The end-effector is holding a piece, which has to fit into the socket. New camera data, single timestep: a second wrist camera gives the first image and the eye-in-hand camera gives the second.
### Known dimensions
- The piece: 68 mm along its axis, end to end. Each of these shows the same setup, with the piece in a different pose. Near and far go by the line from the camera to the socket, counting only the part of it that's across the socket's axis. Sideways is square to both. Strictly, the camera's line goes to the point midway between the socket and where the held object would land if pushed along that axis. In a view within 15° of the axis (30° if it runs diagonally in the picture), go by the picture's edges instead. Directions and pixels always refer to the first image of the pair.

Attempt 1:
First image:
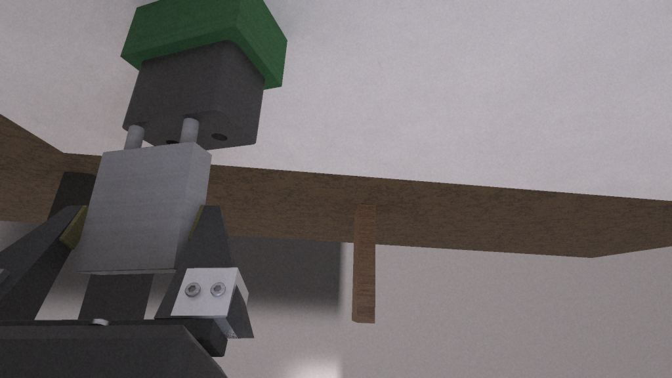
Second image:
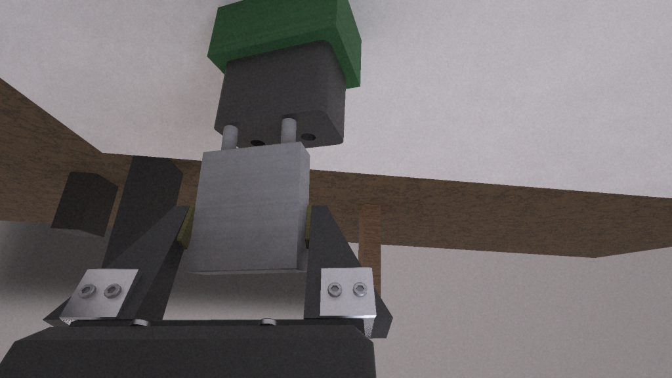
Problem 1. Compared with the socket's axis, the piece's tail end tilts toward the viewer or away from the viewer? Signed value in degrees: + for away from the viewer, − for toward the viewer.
-2

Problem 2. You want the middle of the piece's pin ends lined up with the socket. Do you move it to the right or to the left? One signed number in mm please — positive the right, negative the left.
15.3

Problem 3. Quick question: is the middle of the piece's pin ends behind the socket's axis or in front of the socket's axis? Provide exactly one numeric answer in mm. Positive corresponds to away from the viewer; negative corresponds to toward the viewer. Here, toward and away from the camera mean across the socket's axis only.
-10.7
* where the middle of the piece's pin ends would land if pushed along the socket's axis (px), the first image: [164, 122]

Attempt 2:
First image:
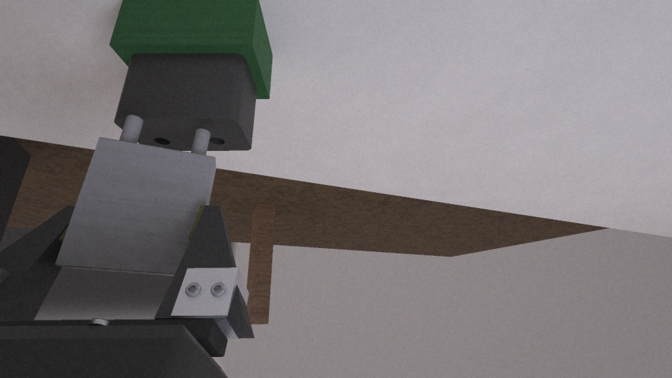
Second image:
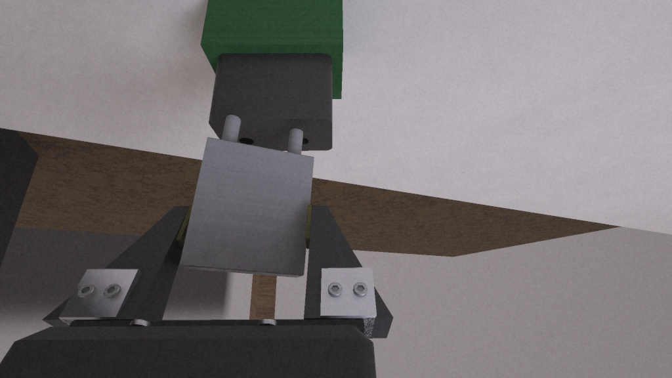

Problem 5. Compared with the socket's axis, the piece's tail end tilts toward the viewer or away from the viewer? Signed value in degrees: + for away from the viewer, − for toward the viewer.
2

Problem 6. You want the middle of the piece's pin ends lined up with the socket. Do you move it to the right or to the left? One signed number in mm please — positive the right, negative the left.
9.8

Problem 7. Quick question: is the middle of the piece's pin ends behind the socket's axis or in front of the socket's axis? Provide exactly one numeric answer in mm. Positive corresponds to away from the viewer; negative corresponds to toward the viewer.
-17.8
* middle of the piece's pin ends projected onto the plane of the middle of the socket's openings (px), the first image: [171, 120]

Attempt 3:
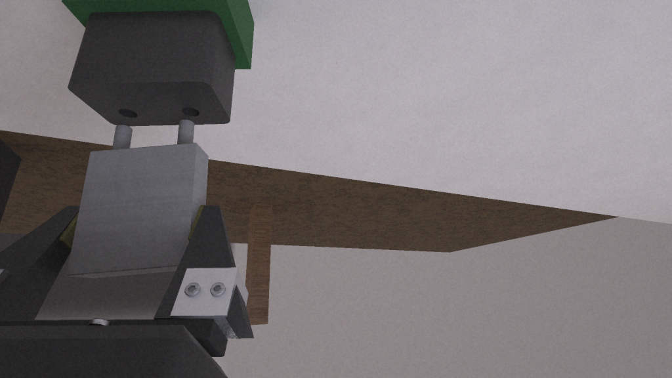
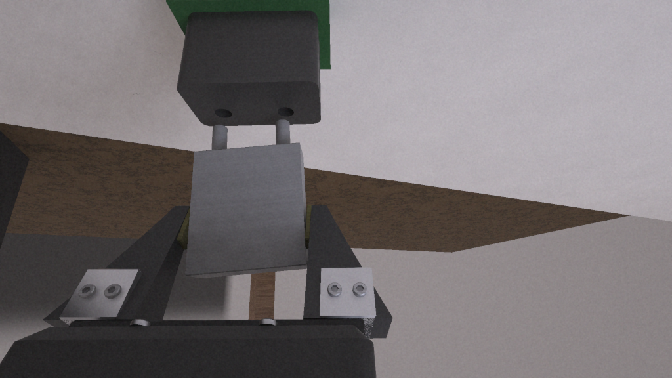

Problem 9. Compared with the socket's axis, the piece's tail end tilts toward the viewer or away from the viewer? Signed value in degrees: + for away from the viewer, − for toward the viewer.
-2

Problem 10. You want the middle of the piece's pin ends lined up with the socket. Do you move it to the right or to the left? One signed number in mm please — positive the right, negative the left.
0.5

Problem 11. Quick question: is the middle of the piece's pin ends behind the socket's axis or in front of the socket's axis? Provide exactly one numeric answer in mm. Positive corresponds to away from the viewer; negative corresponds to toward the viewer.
2.1
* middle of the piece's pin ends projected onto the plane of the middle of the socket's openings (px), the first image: [157, 114]

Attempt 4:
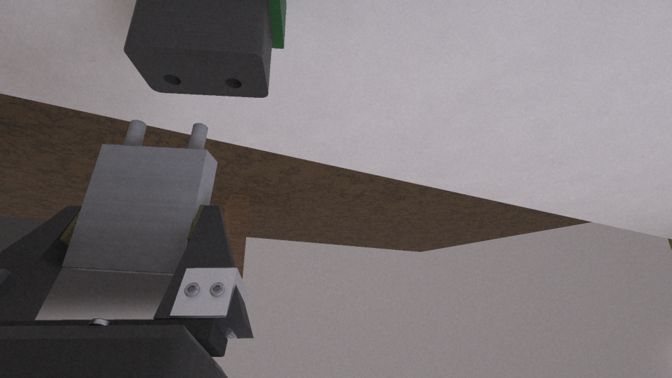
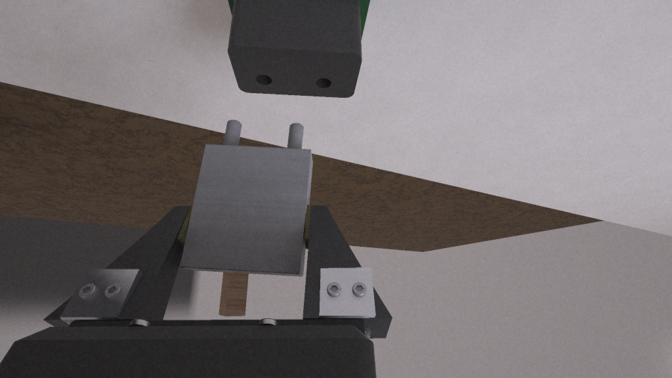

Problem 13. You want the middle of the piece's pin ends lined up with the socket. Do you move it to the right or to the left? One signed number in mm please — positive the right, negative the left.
11.0
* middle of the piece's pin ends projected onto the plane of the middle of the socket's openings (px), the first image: [178, 81]

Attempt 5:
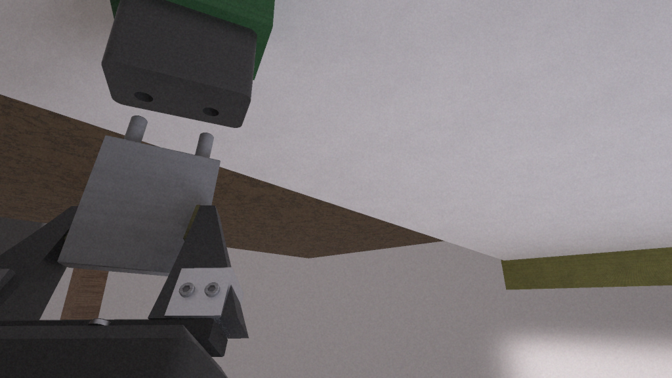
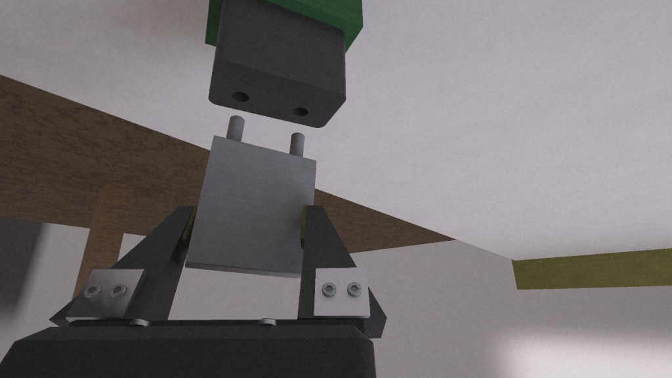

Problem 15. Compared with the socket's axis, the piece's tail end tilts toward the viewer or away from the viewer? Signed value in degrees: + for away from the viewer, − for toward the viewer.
-2

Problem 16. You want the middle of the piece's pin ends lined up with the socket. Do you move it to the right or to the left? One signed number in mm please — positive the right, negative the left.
-0.2

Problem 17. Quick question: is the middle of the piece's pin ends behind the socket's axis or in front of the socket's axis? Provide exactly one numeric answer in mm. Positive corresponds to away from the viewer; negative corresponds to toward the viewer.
2.4
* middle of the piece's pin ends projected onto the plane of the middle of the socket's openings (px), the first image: [178, 107]
